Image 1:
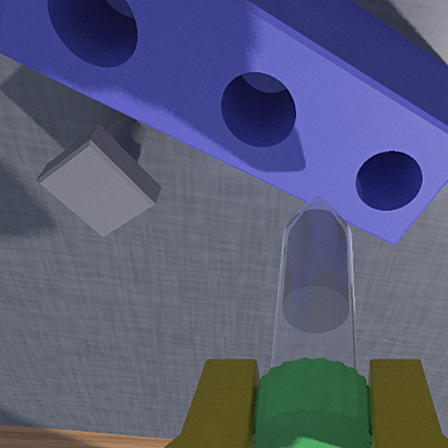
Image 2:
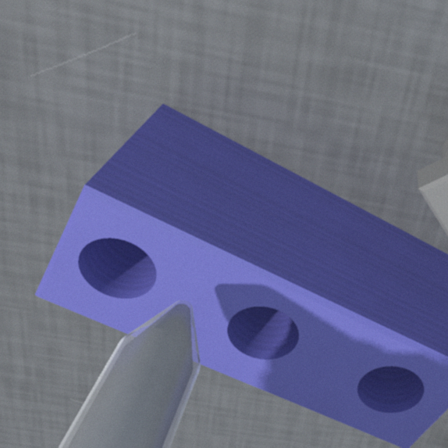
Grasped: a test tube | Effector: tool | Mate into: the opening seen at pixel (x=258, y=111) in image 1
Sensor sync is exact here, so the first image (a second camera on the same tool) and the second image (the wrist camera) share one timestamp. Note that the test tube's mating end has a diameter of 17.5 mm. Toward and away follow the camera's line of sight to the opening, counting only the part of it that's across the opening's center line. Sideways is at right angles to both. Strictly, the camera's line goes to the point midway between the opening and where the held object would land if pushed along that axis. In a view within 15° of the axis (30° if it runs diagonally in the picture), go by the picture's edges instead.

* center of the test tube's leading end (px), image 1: (318, 202)
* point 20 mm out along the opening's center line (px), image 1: (251, 152)
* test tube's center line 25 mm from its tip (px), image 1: (316, 263)
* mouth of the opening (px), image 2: (263, 333)
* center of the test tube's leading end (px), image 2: (183, 307)
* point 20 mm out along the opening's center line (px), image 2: (245, 396)
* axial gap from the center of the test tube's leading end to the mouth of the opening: 11.5 mm
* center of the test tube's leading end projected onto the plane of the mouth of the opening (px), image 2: (198, 275)
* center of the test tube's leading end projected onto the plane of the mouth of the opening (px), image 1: (318, 179)
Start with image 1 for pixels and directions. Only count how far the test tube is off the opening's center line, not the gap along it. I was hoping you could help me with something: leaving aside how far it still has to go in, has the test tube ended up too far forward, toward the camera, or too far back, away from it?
back
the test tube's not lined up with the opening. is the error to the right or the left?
to the right
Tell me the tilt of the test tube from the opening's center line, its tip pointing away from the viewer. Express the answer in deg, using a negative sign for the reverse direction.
0
